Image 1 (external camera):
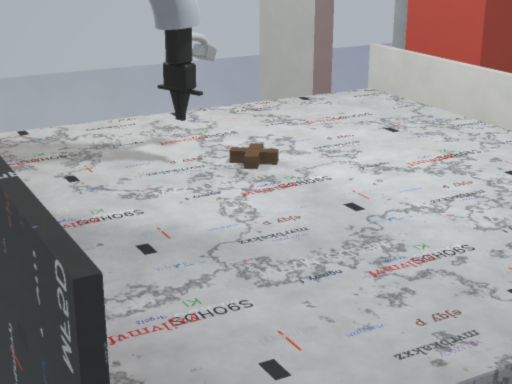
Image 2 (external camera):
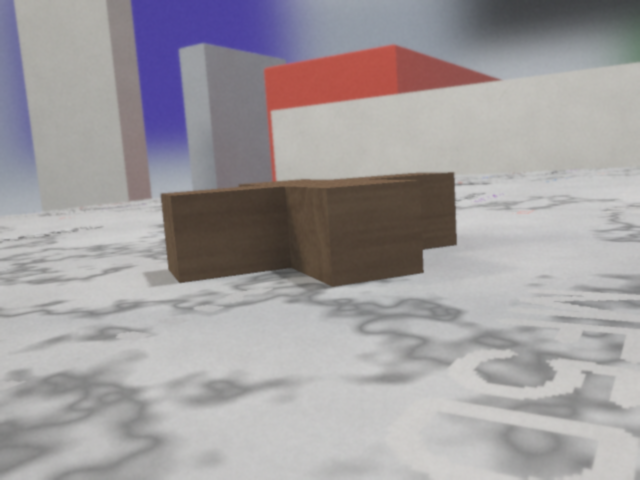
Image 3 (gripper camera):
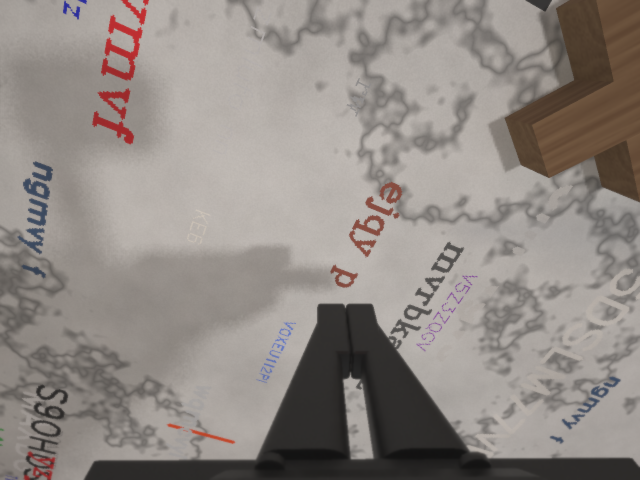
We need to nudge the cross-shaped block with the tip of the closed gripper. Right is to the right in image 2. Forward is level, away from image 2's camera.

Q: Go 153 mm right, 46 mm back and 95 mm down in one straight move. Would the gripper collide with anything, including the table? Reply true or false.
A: true
